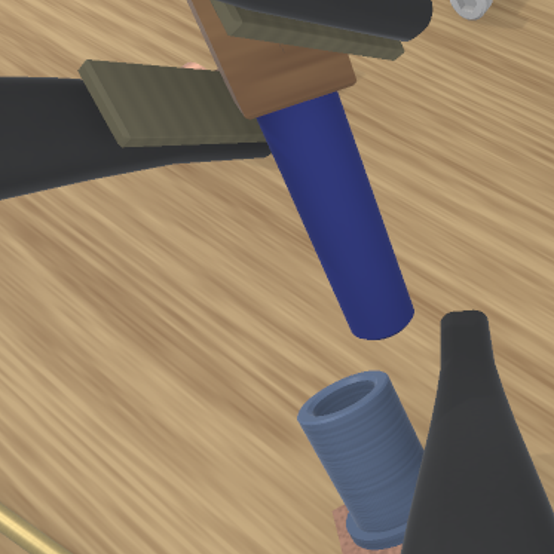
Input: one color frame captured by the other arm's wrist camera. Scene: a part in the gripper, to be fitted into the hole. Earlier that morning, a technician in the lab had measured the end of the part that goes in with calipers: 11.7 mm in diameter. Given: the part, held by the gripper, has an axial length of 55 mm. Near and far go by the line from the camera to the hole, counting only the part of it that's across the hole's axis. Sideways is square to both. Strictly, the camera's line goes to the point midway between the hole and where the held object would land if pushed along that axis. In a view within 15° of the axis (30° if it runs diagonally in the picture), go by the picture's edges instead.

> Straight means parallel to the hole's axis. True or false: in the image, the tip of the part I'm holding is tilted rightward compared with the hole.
False
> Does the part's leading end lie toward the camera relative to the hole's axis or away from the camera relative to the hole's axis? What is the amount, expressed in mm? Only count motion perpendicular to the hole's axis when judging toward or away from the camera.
7 mm toward
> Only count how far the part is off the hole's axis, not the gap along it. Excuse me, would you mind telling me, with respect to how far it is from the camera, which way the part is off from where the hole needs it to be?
Too near the camera
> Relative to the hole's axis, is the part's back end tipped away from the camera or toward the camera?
Toward
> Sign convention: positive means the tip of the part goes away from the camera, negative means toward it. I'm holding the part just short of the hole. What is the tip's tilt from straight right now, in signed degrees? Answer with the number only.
17
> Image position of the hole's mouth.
(342, 394)
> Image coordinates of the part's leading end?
(384, 323)
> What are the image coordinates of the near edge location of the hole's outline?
(346, 406)
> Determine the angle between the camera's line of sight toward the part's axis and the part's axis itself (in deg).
58
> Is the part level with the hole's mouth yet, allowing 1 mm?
No
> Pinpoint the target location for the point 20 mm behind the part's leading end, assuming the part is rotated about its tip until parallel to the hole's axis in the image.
(334, 216)
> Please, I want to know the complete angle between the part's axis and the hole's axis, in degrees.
17
